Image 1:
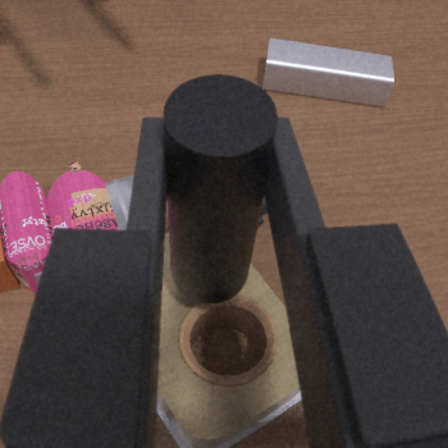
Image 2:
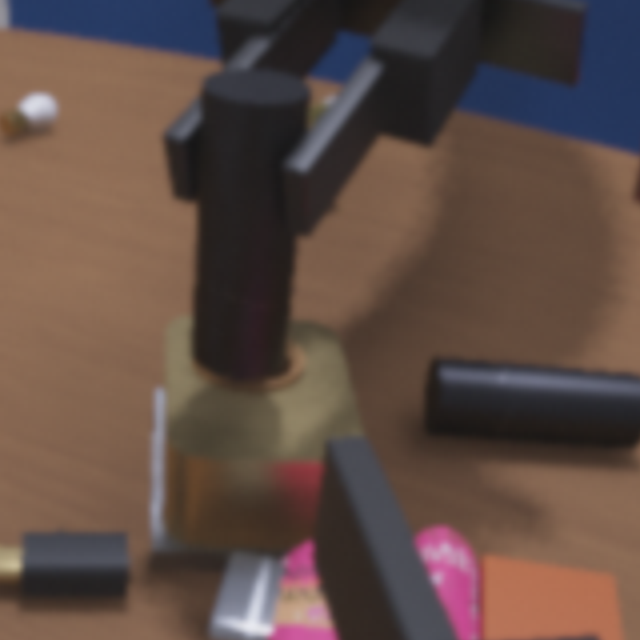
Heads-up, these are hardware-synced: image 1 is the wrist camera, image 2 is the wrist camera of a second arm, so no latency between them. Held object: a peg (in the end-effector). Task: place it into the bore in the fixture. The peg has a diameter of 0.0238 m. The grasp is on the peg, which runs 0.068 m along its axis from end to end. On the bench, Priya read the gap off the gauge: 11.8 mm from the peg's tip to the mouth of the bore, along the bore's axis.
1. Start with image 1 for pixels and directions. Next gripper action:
Shift the peg 9.2 mm right and 17.4 mm towards the camera. Then push it straight in.
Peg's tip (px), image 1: [209, 268]
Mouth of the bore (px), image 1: [228, 337]
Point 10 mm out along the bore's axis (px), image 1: [231, 327]
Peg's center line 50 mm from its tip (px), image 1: [217, 167]
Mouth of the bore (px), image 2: [248, 354]
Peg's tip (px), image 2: [238, 352]
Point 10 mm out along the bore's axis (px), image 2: [251, 321]
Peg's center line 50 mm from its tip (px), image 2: [251, 163]
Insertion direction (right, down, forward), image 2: [-0.01, 0.84, 0.54]
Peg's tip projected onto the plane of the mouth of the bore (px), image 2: [234, 392]
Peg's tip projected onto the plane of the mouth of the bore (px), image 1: [208, 284]
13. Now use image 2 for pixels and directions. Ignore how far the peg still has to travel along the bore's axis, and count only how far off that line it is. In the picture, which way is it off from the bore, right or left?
left
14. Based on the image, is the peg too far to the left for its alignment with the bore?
Yes
